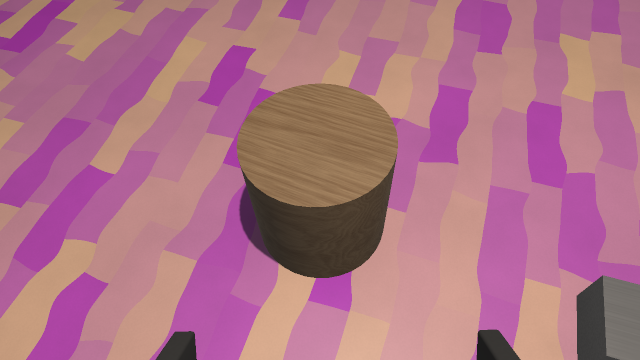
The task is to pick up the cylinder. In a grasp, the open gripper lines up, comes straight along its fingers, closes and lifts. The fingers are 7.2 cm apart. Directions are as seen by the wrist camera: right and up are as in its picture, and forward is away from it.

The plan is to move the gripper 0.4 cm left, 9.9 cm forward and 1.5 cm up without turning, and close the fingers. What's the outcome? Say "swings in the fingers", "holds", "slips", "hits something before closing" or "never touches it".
slips
